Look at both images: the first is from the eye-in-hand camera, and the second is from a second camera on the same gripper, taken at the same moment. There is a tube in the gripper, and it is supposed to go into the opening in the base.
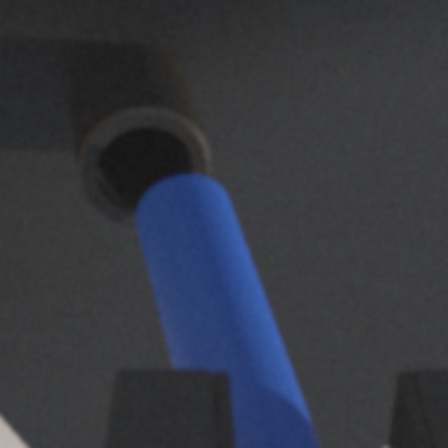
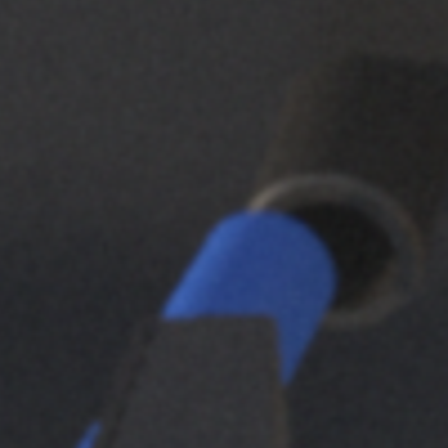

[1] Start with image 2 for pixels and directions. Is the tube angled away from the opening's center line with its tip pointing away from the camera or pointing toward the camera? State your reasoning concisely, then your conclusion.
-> If it were straight, the tube would be seen about 38° from end-on
It's seen about 34° from end-on
Its tail end leans 38 - 34 = 4° toward the camera, so its tip points away from the camera
Final answer: Away
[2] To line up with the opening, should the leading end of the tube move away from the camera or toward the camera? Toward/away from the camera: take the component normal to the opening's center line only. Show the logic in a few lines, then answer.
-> Image 2: tip at (269, 271), opening at (330, 257)
Image 1: tip at (183, 214), opening at (144, 170)
Let g be the gap along the axis, d the offset away from image 2's camera, and s the offset to the right in image 2
s ≈ -3.1 mm
In image 2 it looks 1.8 mm out along the axis: 0.6 g + 0.8 d + 0.01 s = 1.8
In image 1 it looks 3.8 mm out along the axis: 0.48 g - 0.76 d - 0.43 s = 3.8
Solving: g = 4.0 mm, d = -0.7 mm
Final answer: Away
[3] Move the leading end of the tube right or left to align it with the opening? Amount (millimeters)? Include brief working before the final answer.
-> Tip at (269, 271), opening at (330, 257)
Gap along the axis ≈ 4.0 mm
Pushed straight in, it lands at (282, 230)
Its miss has a component of 54.2 px left
Scale that way ≈ 17.65 px/mm
Offset = 54.2 / 17.65 = 3.1 mm
Final answer: Right, 3.1 mm
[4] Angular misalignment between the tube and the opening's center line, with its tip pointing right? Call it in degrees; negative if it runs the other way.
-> 6
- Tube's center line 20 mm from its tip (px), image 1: (241, 400)
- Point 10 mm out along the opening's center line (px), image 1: (157, 236)
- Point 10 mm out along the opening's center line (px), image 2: (298, 364)
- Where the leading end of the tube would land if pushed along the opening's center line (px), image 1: (177, 188)
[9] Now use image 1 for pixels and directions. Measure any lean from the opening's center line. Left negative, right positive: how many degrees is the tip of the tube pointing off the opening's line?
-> -3°
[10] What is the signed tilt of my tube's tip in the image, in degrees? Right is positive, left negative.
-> -3°
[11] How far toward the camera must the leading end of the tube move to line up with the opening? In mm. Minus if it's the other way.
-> 2.2
